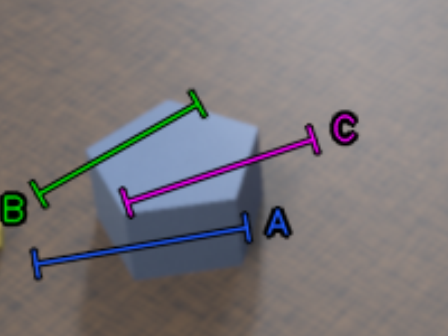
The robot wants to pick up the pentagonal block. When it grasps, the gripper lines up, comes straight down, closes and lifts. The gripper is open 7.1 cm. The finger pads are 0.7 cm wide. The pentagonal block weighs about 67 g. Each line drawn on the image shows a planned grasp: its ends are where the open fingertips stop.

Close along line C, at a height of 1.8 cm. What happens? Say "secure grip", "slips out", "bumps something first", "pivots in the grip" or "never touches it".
bumps something first
